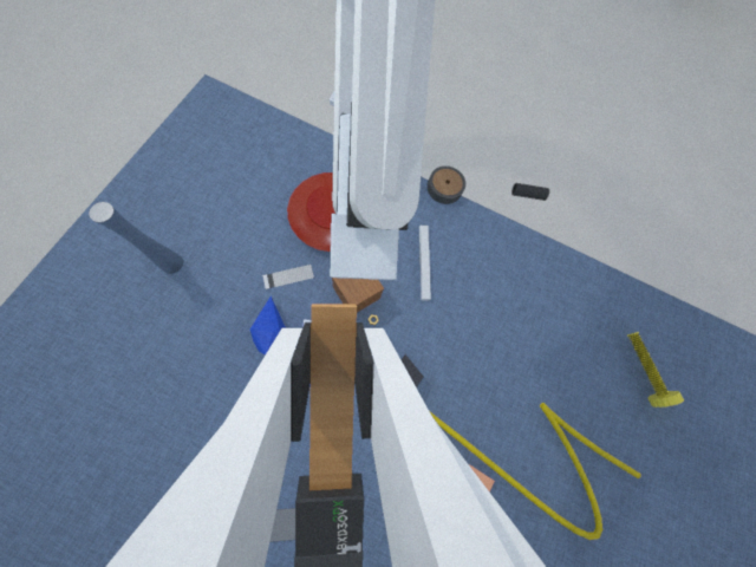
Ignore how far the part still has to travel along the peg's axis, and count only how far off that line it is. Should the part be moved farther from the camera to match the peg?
No
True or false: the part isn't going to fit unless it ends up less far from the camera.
True
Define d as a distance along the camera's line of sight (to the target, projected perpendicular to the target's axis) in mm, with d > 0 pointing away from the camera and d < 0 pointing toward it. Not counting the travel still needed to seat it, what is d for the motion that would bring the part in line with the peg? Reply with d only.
-4
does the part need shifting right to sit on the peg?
no
